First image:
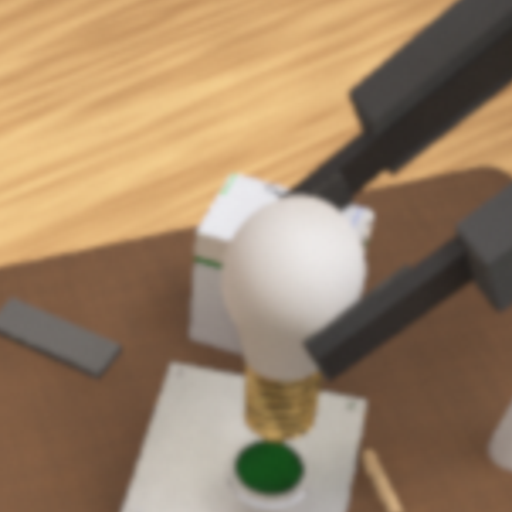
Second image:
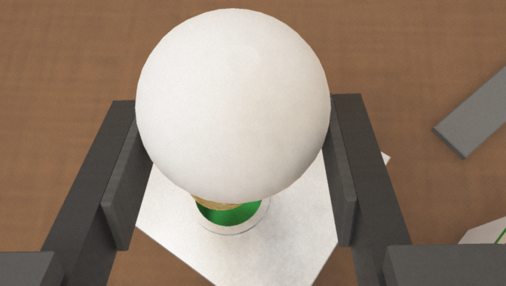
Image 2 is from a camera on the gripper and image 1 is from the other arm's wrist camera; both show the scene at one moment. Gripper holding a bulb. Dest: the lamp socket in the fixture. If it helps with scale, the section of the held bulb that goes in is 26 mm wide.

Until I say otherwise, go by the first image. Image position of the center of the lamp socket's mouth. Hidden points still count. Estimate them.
[269, 467]
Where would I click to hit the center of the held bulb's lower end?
[279, 418]
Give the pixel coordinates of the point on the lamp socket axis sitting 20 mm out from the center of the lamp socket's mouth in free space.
[276, 431]
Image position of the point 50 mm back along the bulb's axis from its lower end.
[290, 286]
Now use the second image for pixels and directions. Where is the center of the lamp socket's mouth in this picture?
[228, 191]
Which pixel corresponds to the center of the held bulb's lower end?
[221, 173]
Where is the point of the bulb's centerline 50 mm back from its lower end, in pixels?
[232, 114]
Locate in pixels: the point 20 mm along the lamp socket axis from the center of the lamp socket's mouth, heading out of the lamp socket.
[223, 178]
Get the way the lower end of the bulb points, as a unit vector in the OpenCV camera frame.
[-0.12, 0.34, 0.93]
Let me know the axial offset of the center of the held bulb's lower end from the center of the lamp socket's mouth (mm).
26.4 mm
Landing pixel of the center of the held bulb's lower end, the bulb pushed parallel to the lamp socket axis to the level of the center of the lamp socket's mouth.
[228, 192]
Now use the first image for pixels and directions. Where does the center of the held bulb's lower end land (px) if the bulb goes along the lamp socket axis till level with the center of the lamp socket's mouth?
[269, 467]
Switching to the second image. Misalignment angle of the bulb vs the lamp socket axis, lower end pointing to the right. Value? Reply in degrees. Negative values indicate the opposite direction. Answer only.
-9
